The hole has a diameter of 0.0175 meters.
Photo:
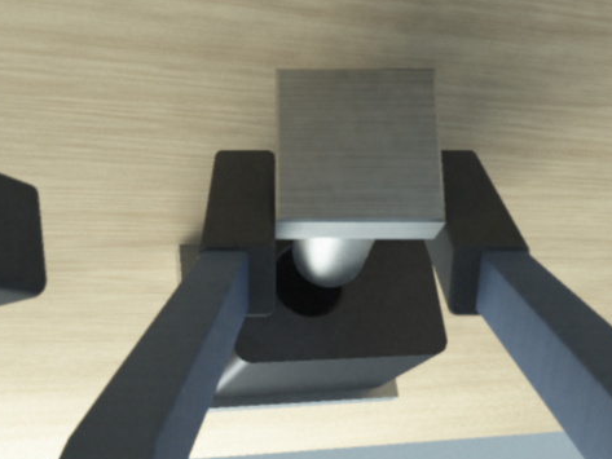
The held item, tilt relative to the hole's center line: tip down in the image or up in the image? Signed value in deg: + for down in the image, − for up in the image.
-8
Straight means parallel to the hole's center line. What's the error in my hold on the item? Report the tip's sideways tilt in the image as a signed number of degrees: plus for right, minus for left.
16°
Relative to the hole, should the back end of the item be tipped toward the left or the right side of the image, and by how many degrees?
Toward the right side, 16 degrees
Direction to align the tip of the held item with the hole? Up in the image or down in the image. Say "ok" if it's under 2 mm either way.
Down
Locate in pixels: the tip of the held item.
(329, 250)
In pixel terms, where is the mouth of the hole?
(308, 279)
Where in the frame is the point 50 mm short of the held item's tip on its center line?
(346, 184)
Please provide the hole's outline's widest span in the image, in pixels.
73 px
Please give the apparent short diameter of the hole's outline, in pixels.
65 px
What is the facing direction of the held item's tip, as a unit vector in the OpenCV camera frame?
[0.00, 0.32, 0.95]
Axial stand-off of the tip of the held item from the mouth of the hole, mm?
10 mm
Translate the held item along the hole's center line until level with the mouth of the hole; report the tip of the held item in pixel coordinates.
(315, 265)
